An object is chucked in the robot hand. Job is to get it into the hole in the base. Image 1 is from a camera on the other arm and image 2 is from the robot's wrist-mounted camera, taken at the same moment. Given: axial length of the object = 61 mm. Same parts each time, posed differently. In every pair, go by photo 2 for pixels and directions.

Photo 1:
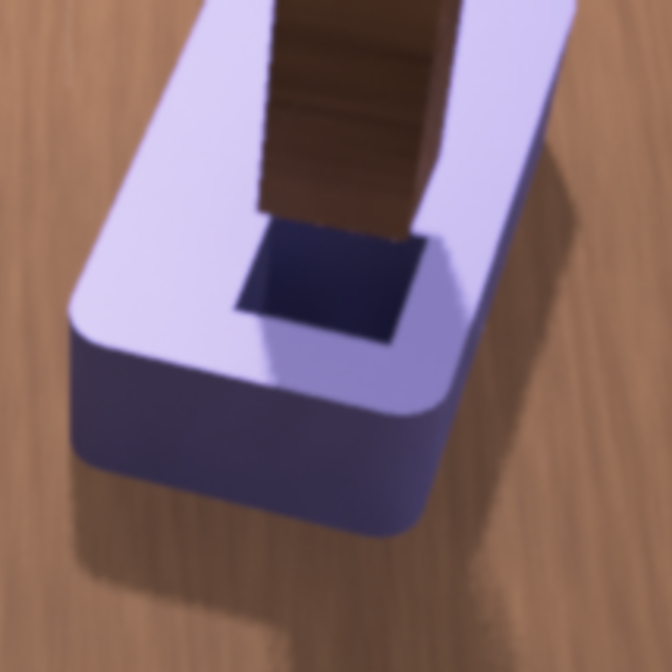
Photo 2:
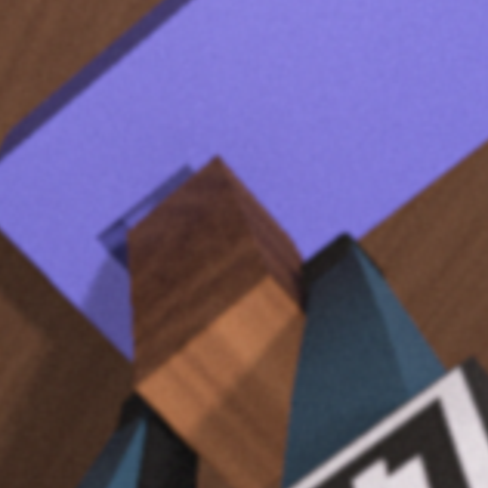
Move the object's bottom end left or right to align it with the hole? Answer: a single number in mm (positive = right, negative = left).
-5
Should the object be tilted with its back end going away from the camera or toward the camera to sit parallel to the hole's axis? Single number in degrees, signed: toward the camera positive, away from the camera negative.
-6
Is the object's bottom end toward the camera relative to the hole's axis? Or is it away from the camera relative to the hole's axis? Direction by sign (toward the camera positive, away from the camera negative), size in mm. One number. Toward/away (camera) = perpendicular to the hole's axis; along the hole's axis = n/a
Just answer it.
4
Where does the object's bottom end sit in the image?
(210,235)
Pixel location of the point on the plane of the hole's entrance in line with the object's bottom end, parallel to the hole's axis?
(210,217)
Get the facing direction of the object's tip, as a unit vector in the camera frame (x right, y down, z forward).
[-0.13, -0.27, 0.95]

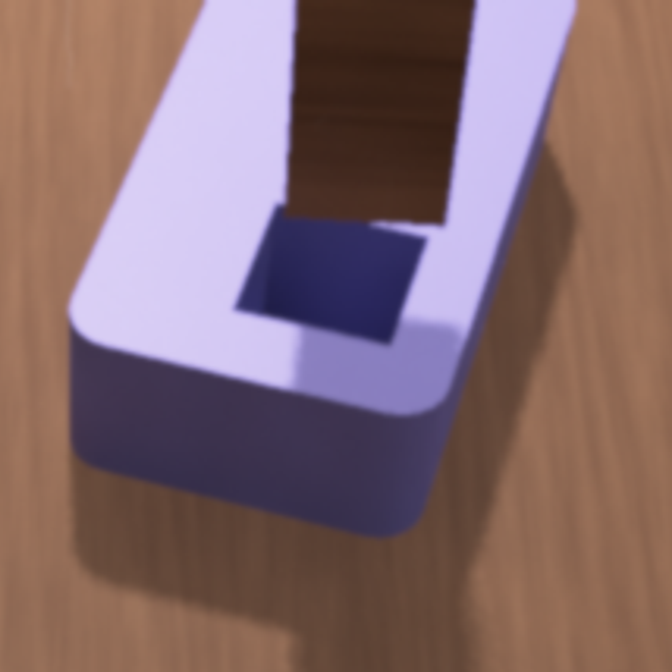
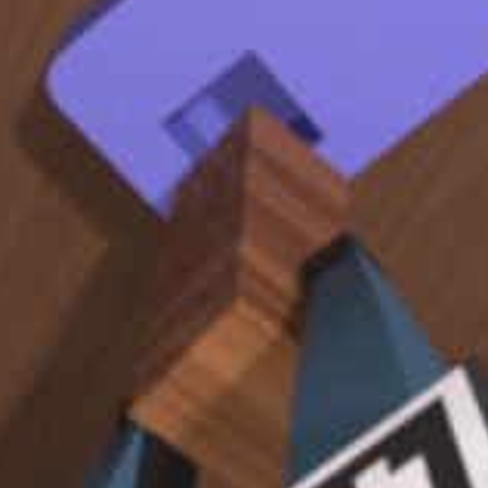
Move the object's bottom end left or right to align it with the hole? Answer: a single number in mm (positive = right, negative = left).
-1
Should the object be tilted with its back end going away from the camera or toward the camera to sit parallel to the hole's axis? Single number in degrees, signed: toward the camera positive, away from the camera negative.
1
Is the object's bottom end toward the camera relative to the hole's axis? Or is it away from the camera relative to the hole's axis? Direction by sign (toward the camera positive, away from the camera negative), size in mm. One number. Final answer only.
-2
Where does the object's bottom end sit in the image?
(259,180)
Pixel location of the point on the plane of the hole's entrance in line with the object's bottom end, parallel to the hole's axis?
(253,143)
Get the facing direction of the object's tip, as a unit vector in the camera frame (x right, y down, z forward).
[0.00, -0.43, 0.90]
